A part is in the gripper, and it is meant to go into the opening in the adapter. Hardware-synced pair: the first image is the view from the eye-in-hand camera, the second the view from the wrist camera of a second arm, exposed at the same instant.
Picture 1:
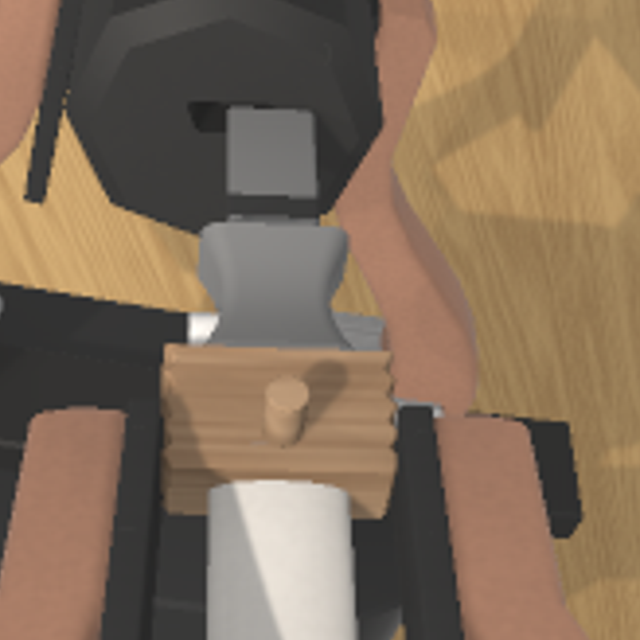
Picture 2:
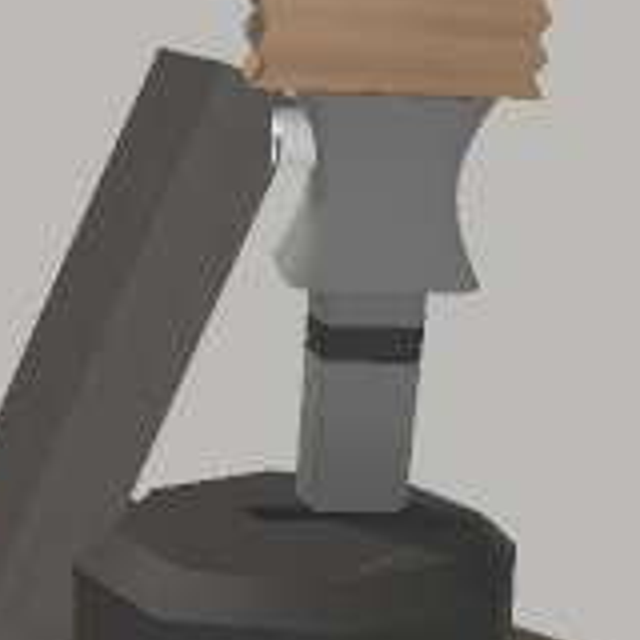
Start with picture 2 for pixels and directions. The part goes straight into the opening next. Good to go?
Not yet. Swing the part's back end 3.1° left and 9.4° farther from the camera, pivoting on its leading end. Move the part 2.9 mm left and 0.8 mm closer to the camera. Then guide it straight in.
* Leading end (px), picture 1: [269, 120]
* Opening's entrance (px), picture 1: [230, 118]
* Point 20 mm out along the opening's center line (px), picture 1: [227, 284]
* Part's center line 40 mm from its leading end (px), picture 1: [280, 572]
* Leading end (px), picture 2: [354, 502]
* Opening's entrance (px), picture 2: [303, 512]
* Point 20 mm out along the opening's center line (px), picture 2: [308, 162]
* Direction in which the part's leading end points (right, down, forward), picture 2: [-0.07, 0.90, 0.43]
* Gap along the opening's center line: 0.4 mm
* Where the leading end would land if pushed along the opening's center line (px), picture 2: [354, 509]
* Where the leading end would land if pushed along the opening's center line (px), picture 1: [269, 117]
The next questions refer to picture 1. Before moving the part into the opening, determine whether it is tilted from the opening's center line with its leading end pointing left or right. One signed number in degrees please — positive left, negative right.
0.7
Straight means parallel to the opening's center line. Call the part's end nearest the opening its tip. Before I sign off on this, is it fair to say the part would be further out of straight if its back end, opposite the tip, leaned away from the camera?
Yes
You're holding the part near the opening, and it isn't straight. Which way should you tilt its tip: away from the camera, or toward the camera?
away
